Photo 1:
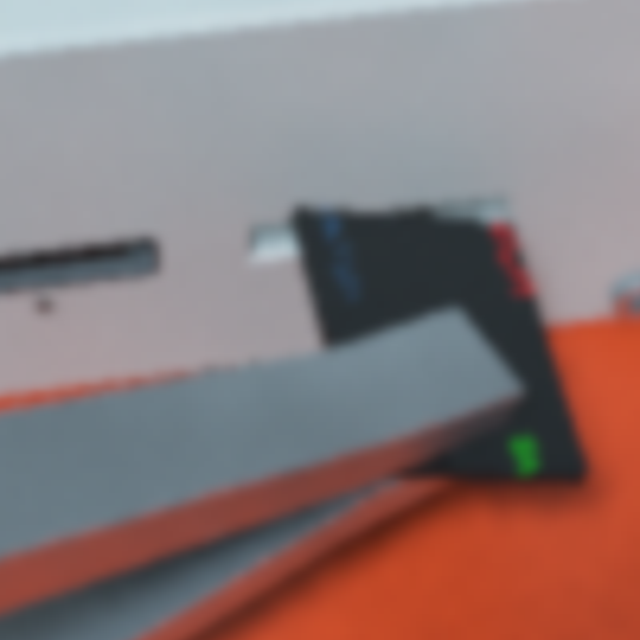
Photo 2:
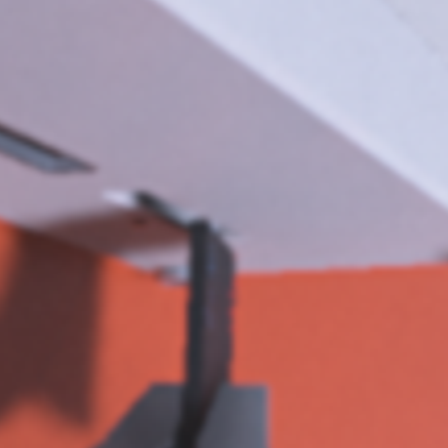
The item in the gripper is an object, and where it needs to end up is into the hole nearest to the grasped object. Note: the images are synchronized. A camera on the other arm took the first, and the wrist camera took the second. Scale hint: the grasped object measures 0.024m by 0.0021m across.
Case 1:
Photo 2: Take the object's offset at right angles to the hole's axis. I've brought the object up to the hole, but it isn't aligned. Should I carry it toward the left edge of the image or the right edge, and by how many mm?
The left edge, 3.9 mm
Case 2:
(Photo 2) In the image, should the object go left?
Yes
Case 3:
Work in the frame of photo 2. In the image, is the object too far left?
No
